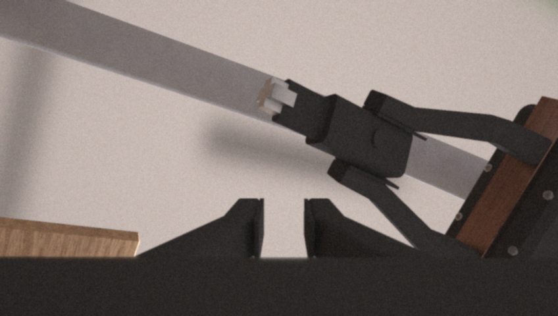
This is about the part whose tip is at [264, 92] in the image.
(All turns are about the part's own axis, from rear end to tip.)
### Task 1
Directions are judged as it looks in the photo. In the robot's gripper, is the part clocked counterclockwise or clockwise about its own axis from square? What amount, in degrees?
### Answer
Counterclockwise, 23°
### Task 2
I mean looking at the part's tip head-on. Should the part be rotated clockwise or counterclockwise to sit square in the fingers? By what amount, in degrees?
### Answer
Clockwise, 23°
